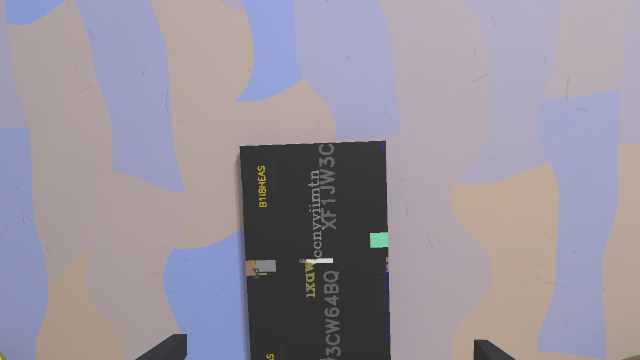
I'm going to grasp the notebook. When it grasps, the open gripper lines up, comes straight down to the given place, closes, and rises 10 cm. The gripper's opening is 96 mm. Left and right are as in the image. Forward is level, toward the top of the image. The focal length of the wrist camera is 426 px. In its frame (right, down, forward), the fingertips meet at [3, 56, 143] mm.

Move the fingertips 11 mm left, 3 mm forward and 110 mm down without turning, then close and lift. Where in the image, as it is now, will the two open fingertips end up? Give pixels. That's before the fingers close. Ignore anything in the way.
[230, 252] and [392, 254]

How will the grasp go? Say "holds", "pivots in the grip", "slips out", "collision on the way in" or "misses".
holds
